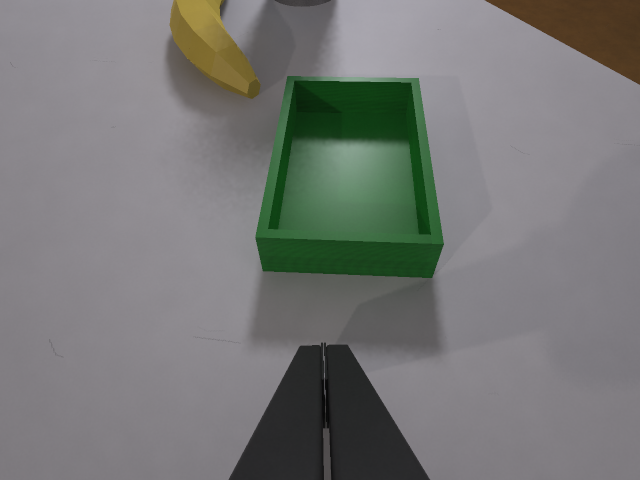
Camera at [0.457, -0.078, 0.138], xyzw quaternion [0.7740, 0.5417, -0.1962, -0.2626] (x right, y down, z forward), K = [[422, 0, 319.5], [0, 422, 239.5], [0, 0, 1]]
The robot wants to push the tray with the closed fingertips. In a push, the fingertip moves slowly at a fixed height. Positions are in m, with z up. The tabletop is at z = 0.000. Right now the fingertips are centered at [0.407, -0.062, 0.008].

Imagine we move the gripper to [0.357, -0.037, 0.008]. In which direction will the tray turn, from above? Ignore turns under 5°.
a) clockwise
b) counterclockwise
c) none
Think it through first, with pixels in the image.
The push goes from [324, 363] to [338, 229].
In the image, it goes mostly up.
The center of mass is at [349, 169].
The push's line passes through the center of mass.
Pushing up, through the center of mass, slides it with almost no turn.
Answer: c

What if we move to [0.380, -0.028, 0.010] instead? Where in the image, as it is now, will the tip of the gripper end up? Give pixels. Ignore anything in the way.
[384, 264]

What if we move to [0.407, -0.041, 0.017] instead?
[386, 330]

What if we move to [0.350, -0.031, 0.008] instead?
[347, 212]
